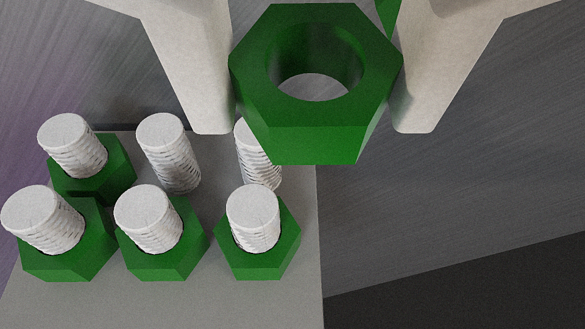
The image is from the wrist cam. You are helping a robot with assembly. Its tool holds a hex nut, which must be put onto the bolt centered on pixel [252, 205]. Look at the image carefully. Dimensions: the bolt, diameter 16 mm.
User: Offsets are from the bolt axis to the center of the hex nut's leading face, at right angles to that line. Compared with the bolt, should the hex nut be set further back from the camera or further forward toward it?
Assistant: Further back

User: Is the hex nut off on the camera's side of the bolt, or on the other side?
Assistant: the camera's side

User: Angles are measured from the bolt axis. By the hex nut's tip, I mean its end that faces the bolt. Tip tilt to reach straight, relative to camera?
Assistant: 8° toward the camera.

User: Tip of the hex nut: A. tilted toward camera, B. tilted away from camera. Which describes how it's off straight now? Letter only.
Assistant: B

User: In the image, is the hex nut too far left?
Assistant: No

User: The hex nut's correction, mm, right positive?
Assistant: -15.3 mm
